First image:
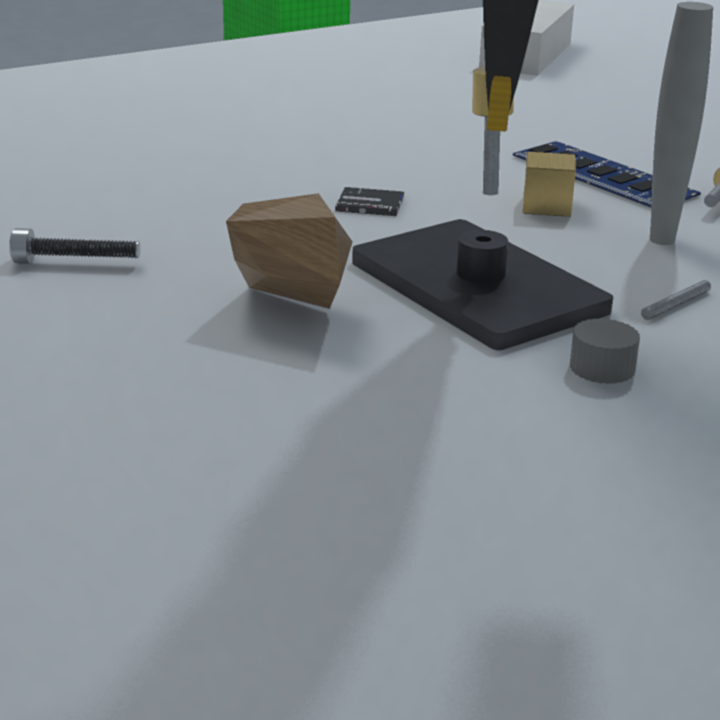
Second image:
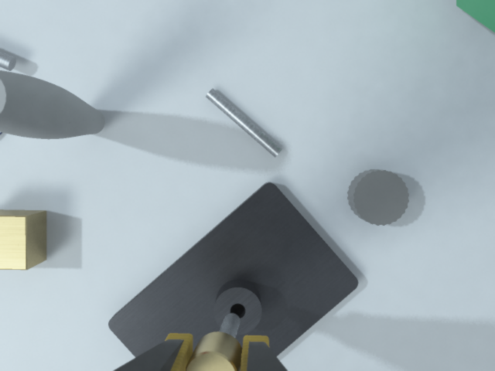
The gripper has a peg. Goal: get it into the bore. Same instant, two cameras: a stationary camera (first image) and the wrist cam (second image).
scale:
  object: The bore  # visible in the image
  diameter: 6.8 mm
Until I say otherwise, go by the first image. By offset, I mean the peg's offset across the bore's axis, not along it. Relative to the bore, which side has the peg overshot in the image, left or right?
Right

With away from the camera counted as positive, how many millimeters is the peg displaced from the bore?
2 mm

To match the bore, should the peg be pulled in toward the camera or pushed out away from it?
Pulled in

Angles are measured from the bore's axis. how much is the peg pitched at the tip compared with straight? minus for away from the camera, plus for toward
+6°

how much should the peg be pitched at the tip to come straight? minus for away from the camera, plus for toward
-6°

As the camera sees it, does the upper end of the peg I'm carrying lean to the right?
No

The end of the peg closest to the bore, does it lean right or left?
It leans right.

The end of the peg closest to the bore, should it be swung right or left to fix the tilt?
It should be swung left.
